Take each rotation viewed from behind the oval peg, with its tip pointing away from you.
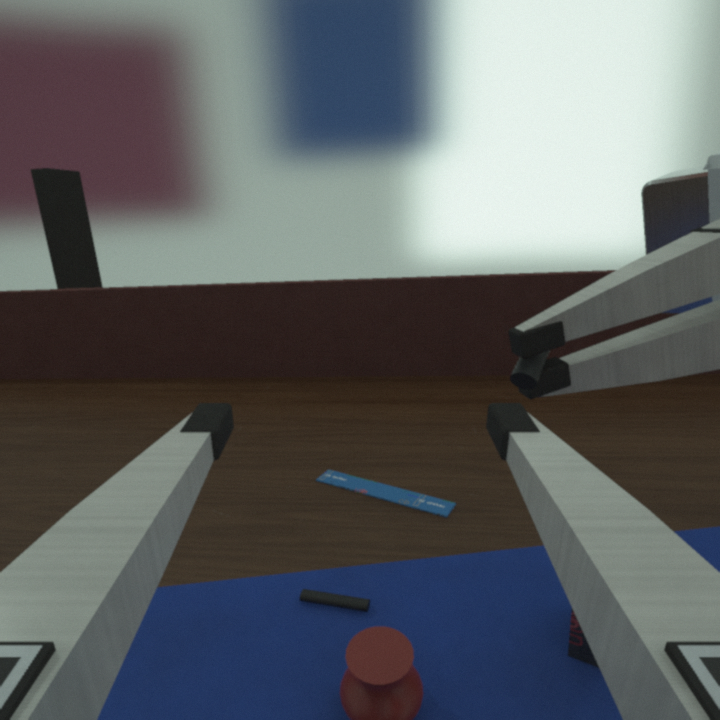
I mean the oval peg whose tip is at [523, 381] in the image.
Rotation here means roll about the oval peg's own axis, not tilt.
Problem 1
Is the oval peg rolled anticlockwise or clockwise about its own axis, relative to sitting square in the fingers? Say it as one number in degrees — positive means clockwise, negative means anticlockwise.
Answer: -22
